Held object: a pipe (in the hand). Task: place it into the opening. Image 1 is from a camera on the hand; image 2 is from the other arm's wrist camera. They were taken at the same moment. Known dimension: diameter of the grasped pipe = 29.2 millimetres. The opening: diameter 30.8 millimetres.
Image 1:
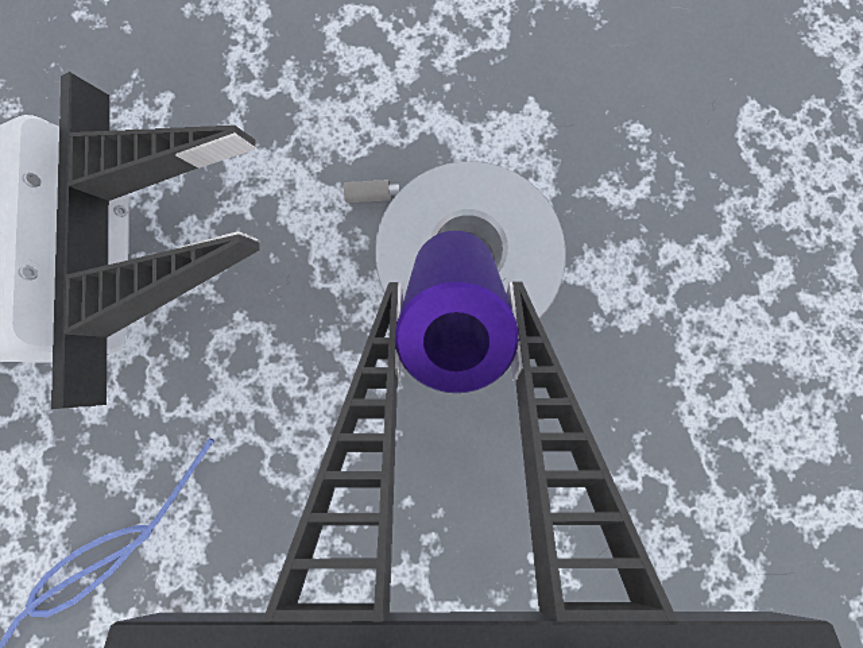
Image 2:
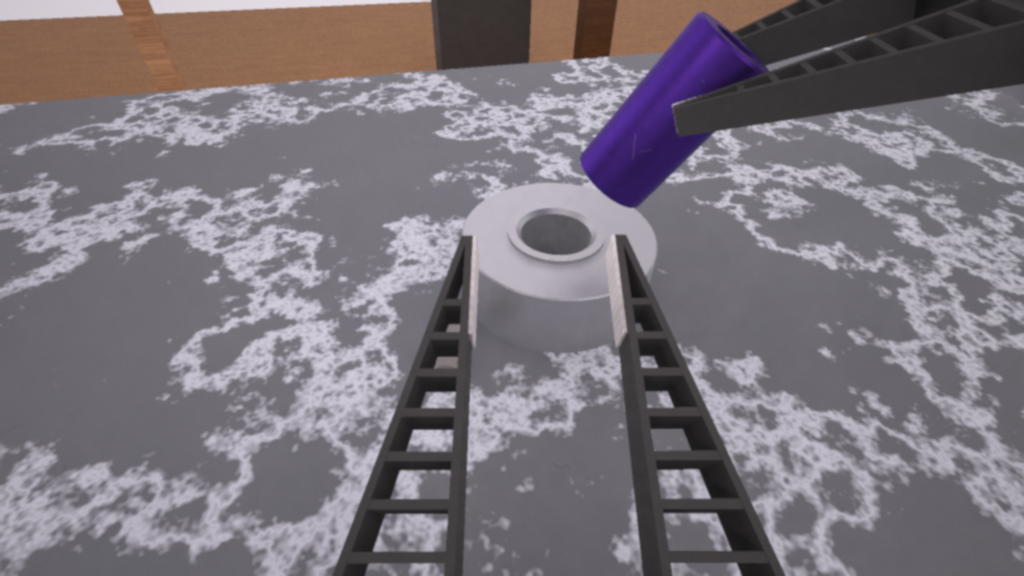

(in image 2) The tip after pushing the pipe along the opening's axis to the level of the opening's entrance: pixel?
[599, 244]

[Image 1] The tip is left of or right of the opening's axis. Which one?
left

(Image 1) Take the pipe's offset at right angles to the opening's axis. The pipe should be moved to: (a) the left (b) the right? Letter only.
b

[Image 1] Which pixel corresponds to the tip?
[454, 271]

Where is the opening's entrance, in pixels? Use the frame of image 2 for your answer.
[556, 230]

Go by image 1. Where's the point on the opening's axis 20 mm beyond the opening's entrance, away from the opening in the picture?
[472, 232]

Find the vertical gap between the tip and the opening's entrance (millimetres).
31

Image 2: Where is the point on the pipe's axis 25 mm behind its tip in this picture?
[659, 126]

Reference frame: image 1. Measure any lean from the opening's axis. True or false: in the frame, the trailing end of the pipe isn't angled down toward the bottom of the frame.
False

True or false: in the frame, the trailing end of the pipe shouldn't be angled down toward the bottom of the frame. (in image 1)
True

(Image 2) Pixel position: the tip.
[611, 178]

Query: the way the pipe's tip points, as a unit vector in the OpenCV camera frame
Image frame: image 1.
[0.05, -0.41, 0.91]

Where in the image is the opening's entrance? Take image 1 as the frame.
[468, 247]

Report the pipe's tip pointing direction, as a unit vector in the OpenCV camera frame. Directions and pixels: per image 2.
[-0.52, 0.57, 0.64]

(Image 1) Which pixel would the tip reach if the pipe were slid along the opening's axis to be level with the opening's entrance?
[450, 288]

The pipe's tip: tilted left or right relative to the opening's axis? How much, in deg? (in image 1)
2° right

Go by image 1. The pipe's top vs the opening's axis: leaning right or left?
left

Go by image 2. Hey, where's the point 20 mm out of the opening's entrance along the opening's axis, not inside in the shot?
[560, 189]

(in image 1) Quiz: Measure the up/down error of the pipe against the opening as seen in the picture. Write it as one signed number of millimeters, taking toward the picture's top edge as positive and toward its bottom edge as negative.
-18 mm

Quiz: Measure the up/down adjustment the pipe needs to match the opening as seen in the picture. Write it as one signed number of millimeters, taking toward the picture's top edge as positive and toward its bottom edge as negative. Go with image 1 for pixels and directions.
+18 mm

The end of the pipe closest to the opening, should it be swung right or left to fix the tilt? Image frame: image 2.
It should be swung right.

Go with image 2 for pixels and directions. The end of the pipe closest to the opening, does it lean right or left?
It leans left.
